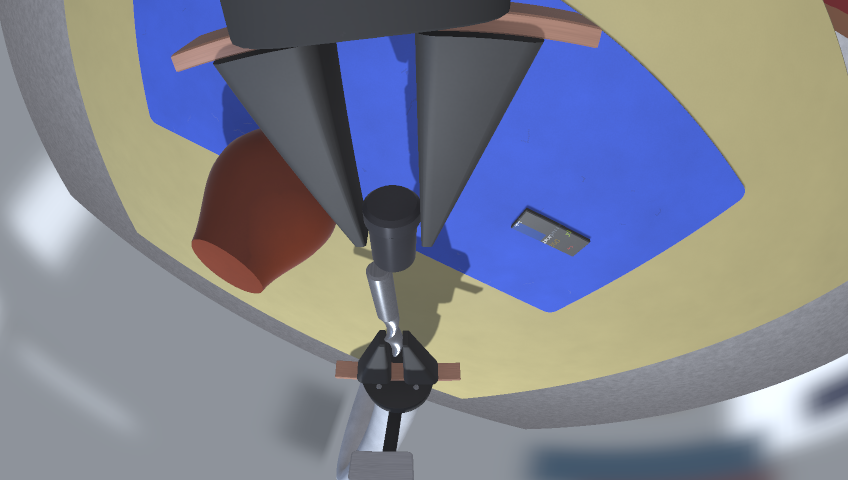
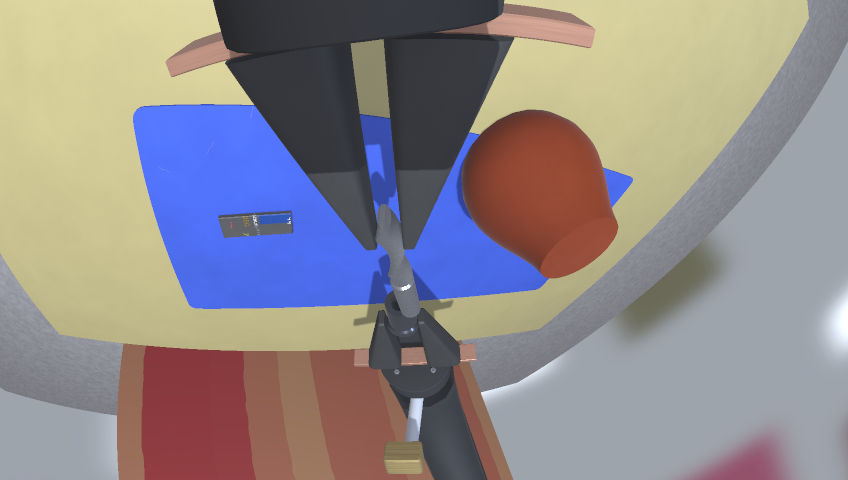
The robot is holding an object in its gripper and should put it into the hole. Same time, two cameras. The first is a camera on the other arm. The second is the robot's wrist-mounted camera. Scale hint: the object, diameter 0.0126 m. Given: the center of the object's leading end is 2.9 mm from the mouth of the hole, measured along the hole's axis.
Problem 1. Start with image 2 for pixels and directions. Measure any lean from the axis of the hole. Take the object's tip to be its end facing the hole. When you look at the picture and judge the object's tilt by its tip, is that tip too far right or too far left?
The tip is too far right.
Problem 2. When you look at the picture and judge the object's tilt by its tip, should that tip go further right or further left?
The tip should go further left.
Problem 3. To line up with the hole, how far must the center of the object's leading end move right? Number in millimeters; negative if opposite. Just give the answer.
-6.1
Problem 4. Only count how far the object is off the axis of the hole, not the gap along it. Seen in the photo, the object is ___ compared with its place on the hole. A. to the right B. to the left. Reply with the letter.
A
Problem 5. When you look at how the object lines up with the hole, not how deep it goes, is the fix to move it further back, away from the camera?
Yes
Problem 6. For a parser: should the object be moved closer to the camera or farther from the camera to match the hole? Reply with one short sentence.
It should be moved farther from the camera.
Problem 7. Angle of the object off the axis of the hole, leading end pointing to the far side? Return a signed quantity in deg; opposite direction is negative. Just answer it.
4
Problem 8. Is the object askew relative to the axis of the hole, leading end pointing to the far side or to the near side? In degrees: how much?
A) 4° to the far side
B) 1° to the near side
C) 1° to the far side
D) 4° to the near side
A
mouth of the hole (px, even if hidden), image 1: (393, 253)
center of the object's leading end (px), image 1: (378, 268)
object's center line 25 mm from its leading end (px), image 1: (384, 297)
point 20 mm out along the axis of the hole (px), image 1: (395, 275)
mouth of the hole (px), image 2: (400, 302)
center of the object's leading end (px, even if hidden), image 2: (410, 309)
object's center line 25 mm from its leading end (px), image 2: (405, 292)
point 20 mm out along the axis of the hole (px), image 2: (397, 286)
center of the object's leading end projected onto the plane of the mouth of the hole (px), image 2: (410, 311)
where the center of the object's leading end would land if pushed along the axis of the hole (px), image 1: (378, 265)
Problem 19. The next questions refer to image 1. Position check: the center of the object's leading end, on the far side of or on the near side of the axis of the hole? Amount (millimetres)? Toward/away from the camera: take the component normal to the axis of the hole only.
5.7 mm to the near side
